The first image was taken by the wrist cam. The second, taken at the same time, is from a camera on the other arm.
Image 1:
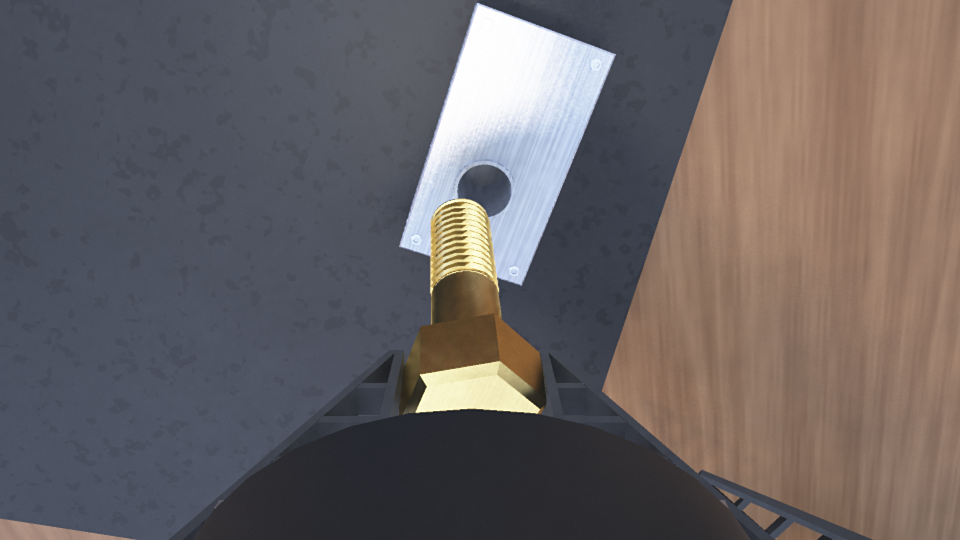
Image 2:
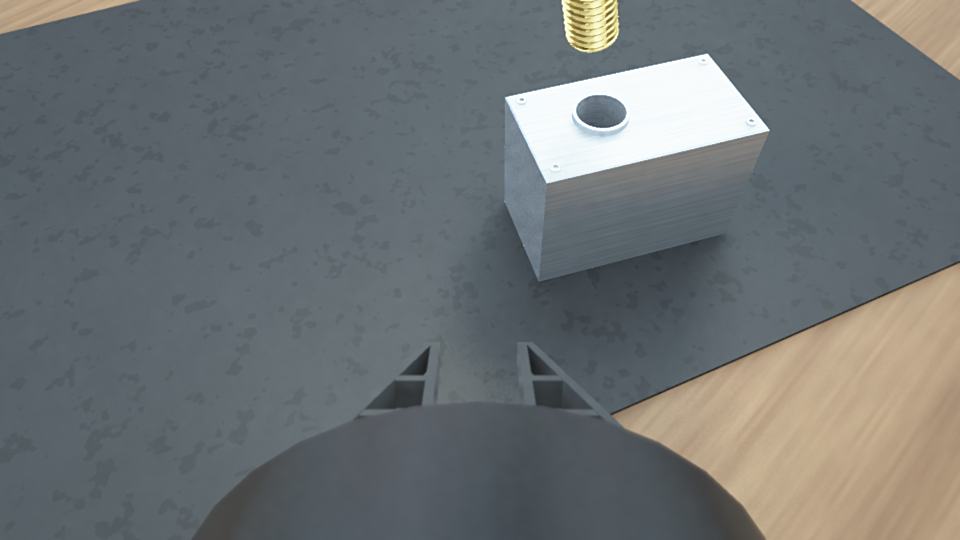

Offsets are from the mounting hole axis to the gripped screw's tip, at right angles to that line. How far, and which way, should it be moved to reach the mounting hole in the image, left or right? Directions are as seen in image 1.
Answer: 8.7 mm right
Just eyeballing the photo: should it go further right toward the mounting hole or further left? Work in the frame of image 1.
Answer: It should go further right.
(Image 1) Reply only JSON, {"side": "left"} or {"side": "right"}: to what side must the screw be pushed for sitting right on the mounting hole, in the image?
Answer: {"side": "right"}
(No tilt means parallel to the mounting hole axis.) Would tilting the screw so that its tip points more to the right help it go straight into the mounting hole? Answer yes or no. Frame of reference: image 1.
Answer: yes
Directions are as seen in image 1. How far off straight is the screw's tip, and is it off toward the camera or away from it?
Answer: 15°, toward the camera
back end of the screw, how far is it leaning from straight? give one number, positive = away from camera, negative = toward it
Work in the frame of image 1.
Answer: +15°
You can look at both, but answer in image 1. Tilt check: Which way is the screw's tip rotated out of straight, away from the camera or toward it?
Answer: The tip is rotated 15° toward the camera.
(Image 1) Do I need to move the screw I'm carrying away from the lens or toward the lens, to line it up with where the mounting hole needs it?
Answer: I need to move it toward the lens.
